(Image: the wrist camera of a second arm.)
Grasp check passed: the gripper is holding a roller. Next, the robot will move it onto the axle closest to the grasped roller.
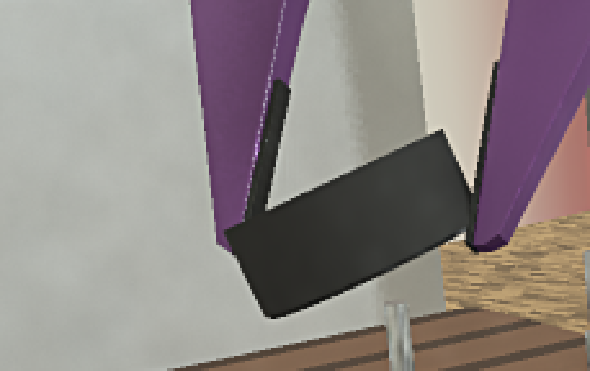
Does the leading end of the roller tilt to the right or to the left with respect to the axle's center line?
right
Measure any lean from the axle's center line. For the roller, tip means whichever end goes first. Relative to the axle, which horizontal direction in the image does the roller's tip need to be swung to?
Left
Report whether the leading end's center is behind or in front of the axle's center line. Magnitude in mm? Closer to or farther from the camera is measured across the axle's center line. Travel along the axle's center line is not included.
Unclear from this view: probably between 5.0 mm in front and 5.0 mm behind. A closer look or another angle would help.
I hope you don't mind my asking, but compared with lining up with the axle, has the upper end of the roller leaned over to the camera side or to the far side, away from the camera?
Far side
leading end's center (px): (375, 269)
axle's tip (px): (395, 302)
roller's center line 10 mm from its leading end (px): (349, 213)
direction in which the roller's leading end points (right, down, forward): [0.42, 0.90, 0.14]
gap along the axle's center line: 6.4 mm
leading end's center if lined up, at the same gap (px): (390, 264)
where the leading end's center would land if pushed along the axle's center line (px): (380, 307)
